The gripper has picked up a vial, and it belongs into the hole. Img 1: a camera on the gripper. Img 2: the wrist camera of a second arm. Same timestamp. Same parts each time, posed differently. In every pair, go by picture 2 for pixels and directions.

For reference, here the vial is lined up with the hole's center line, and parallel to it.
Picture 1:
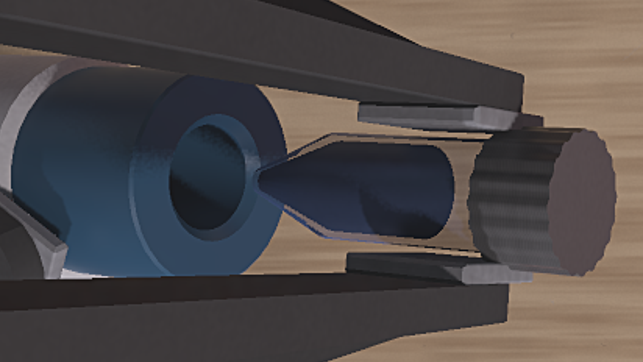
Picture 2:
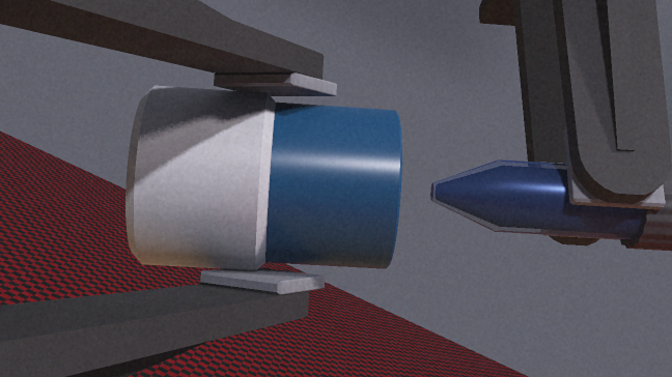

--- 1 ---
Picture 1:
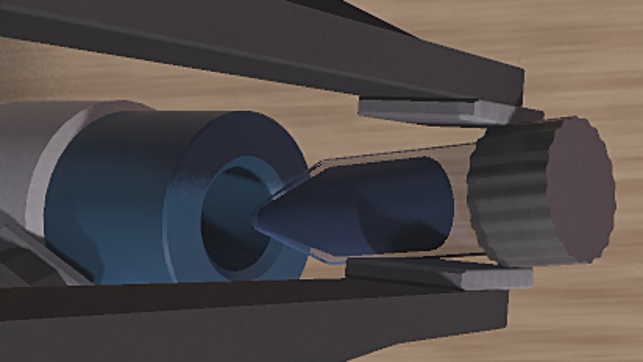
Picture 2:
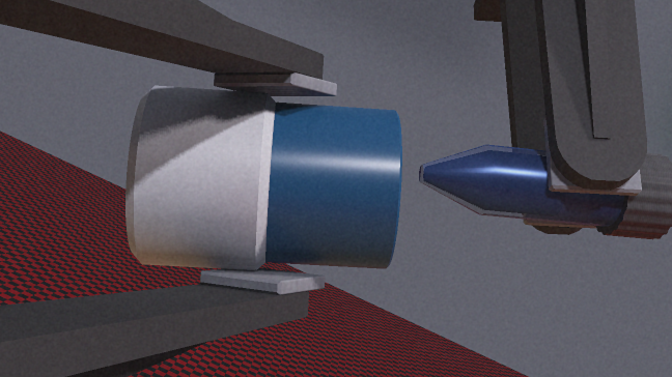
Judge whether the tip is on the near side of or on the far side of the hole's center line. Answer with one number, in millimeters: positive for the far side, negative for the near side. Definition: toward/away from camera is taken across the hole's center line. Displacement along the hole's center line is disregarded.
1.6

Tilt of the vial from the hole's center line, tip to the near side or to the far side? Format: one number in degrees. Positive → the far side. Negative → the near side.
-6

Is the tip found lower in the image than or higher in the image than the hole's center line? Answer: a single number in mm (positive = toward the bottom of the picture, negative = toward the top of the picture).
-3.2

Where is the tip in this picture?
(421, 173)

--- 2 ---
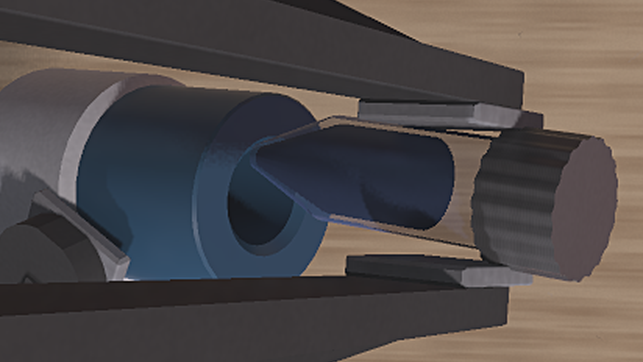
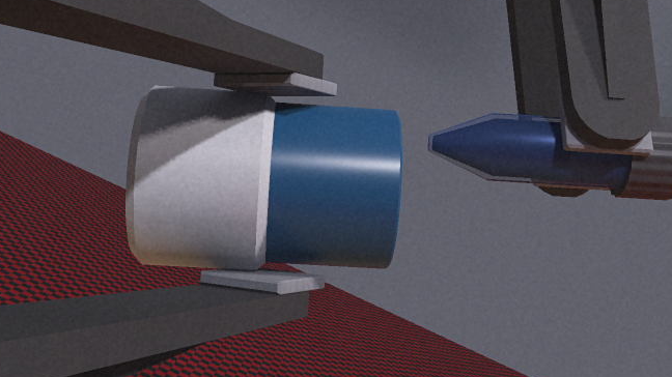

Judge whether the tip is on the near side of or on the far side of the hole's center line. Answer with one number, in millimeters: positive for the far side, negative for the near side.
10.0

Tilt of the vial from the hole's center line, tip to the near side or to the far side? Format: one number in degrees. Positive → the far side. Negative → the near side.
3

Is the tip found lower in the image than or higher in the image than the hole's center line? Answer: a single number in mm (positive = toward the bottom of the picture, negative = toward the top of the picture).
-9.2

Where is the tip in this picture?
(428, 142)

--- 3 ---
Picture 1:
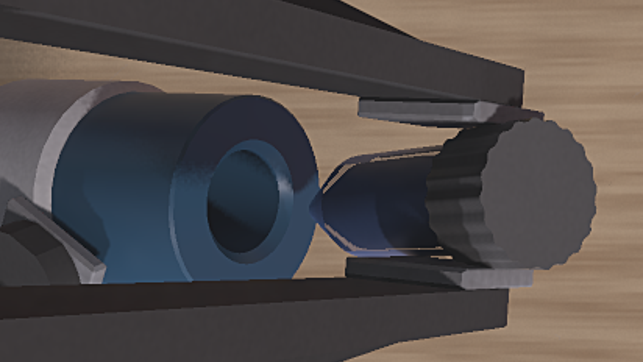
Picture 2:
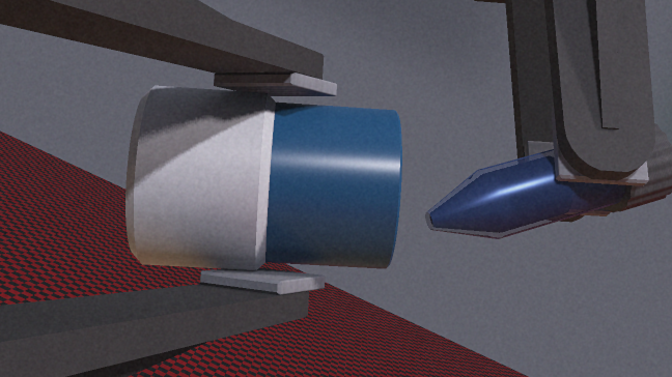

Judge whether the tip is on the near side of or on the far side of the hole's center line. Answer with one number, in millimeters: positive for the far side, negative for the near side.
-2.3

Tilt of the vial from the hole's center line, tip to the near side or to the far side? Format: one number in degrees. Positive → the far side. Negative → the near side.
-12

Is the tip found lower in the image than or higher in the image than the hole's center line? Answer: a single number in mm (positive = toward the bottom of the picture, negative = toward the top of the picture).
5.4

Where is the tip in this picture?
(429, 221)

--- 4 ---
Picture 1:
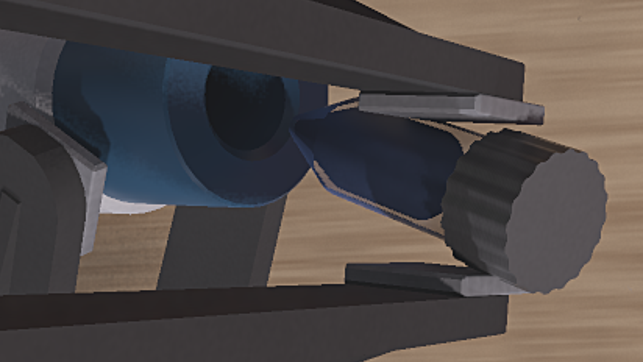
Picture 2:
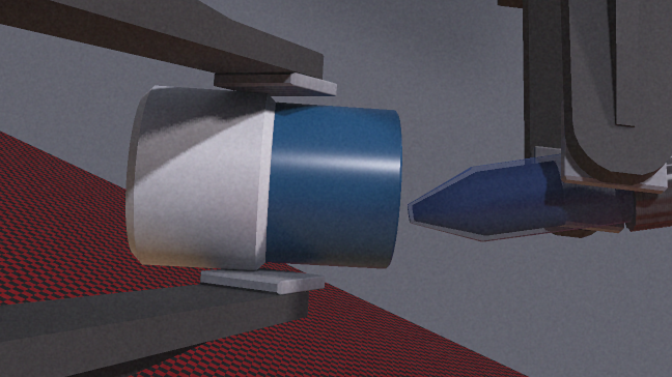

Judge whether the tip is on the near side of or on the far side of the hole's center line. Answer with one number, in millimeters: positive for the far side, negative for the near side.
-5.2

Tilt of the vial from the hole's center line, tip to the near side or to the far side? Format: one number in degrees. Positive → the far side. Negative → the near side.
11

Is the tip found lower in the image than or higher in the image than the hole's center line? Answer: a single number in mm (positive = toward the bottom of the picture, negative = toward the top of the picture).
4.2

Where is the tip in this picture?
(408, 213)
